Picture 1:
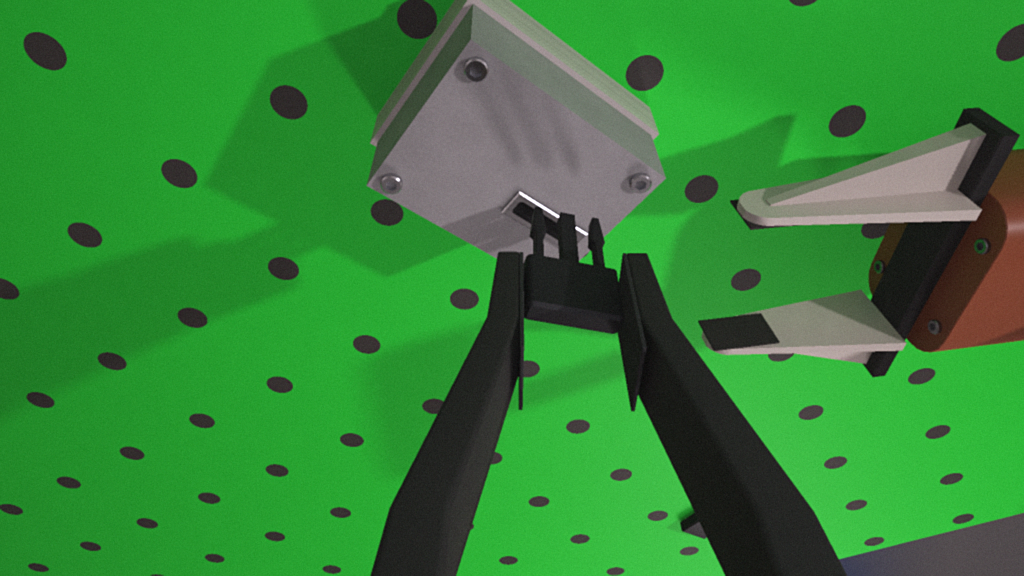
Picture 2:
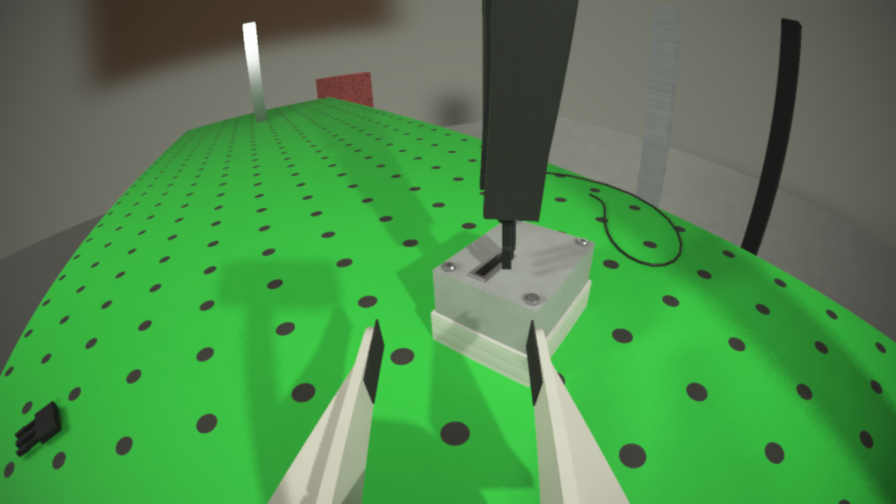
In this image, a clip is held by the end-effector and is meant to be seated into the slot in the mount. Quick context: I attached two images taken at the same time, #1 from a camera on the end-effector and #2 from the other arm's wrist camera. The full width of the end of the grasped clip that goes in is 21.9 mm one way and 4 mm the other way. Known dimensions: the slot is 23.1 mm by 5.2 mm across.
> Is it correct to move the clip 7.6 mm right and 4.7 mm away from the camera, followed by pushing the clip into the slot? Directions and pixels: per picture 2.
No. That move goes the wrong way. Turn the clip 24° clockwise, as seen from its rear end. Move the clip 7.6 mm left and 4.7 mm away from the camera. Then slide it straight in.

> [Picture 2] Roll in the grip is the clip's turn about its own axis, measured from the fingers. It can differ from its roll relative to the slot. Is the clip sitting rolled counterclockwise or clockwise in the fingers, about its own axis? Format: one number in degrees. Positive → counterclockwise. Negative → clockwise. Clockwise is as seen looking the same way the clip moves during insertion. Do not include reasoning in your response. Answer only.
-13
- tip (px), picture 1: (565, 217)
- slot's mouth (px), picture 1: (545, 224)
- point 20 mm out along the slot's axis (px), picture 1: (548, 265)
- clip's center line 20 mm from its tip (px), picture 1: (569, 261)
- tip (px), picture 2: (509, 258)
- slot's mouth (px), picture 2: (492, 263)
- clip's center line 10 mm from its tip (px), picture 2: (509, 238)
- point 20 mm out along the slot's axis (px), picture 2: (493, 225)
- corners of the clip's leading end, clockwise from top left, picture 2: (507, 247), (515, 248), (511, 269), (501, 269)
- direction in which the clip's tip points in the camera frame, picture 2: [0.07, 0.87, 0.48]
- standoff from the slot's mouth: 6.2 mm
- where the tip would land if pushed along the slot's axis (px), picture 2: (508, 269)
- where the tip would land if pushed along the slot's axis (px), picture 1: (564, 205)
